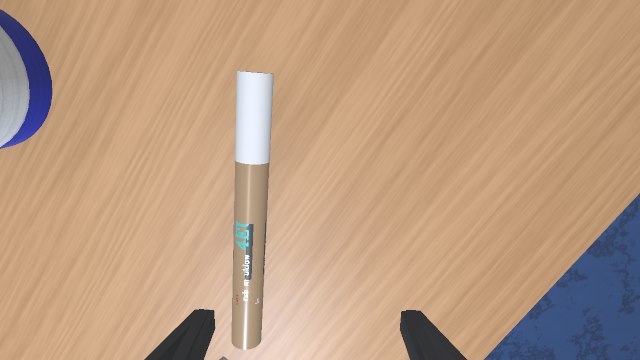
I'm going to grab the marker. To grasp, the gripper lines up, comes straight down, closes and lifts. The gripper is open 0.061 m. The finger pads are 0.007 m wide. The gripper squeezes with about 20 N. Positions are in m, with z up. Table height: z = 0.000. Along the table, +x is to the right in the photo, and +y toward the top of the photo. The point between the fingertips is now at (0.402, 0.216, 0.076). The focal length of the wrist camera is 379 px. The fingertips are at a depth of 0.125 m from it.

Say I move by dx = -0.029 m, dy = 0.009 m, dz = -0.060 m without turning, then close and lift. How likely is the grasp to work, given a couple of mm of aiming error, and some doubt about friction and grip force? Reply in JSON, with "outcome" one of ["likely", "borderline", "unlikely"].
{"outcome": "unlikely"}

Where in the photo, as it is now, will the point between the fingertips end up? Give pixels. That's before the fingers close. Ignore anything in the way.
(247, 224)

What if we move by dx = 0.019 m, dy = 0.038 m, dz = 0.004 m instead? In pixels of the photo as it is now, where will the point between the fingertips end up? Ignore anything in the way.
(370, 215)

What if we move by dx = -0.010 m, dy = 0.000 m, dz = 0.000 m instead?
(278, 319)
